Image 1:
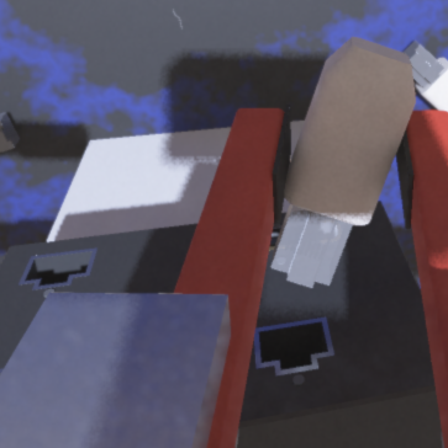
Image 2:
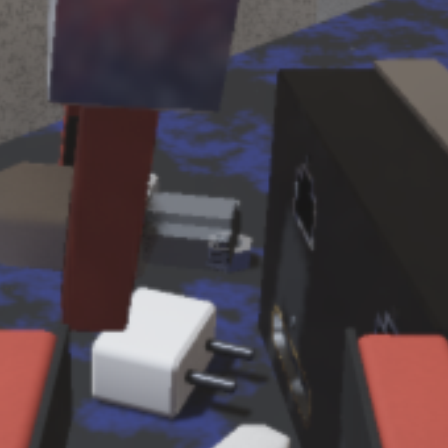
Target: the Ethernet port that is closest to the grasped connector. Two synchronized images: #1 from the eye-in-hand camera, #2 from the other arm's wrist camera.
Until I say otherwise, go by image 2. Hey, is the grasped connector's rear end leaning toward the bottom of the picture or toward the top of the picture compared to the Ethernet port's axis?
up

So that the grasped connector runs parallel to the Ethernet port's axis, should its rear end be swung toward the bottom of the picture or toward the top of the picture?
down

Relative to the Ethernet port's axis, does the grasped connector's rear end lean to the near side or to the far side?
far side

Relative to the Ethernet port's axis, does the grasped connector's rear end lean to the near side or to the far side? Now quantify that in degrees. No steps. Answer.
far side, 19°

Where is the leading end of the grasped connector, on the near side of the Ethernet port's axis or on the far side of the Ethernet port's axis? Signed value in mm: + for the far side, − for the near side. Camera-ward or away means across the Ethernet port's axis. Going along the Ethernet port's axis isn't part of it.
+5

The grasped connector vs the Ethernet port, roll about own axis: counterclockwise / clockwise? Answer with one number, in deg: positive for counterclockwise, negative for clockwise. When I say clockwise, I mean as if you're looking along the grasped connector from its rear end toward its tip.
-12
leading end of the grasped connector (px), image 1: (300, 267)
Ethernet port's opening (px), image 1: (292, 341)
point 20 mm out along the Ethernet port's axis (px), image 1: (289, 252)
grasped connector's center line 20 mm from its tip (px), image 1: (334, 176)
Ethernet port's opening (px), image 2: (304, 207)
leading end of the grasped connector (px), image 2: (234, 235)
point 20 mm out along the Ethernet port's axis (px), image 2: (186, 209)
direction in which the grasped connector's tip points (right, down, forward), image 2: [0.98, 0.09, -0.18]
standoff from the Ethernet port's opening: 11 mm
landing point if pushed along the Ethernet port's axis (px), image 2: (298, 233)
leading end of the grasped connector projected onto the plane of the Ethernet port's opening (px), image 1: (302, 313)

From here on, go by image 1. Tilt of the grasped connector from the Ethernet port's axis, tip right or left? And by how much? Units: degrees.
left, 20°

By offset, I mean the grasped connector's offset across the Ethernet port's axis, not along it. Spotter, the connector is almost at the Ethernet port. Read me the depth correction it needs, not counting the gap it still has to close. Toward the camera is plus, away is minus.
+7 mm

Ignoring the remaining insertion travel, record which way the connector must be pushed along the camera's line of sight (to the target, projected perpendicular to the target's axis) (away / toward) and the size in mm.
Toward, 7 mm
